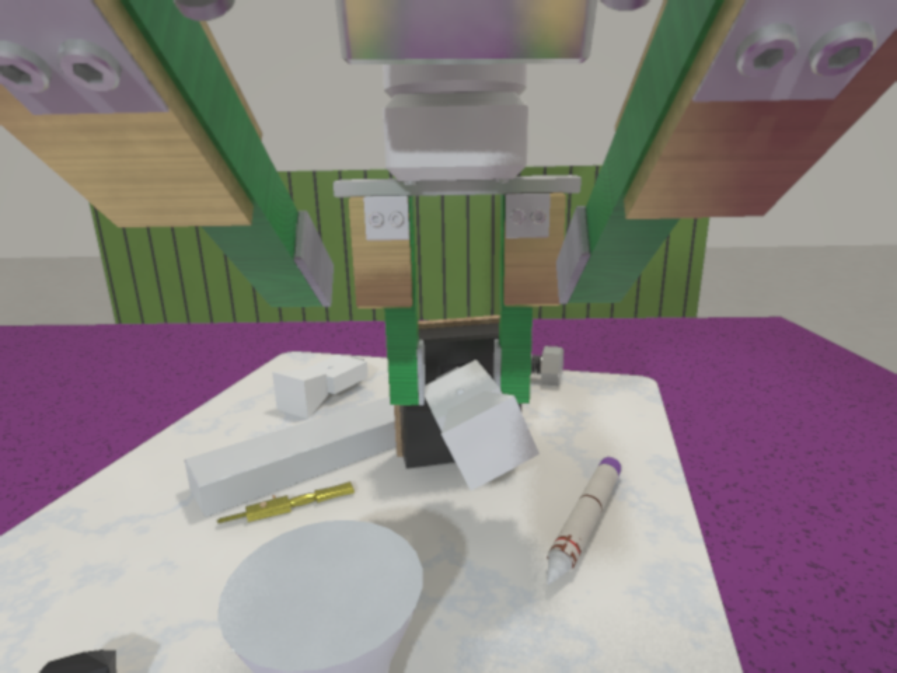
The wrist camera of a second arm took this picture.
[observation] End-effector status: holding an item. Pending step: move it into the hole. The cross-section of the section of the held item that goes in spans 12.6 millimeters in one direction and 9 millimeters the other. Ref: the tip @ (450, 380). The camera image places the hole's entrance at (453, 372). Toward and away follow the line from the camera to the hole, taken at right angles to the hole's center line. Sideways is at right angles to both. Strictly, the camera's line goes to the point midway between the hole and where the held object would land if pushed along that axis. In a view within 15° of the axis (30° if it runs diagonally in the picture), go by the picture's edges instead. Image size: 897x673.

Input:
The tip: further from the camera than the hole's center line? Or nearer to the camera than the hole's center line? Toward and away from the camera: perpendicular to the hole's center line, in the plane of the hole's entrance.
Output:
Nearer
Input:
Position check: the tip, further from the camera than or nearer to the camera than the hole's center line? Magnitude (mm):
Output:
Nearer, 3.1 mm
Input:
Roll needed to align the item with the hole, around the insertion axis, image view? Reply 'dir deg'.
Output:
cw 23
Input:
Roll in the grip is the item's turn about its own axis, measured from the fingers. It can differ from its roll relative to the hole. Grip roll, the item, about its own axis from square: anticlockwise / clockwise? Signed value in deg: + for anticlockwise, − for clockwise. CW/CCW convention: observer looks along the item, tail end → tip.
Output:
23
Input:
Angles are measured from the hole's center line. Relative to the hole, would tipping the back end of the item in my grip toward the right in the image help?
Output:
No
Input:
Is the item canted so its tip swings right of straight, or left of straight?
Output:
Left
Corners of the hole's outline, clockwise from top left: (440, 365), (465, 363), (465, 380), (441, 382)
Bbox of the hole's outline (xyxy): [440, 363, 465, 382]
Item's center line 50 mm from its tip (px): (478, 423)
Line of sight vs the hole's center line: 25°
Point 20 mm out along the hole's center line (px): (462, 388)
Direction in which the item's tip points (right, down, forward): [-0.22, -0.28, 0.94]
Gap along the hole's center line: 12.2 mm
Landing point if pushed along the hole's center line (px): (445, 370)
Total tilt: 2°
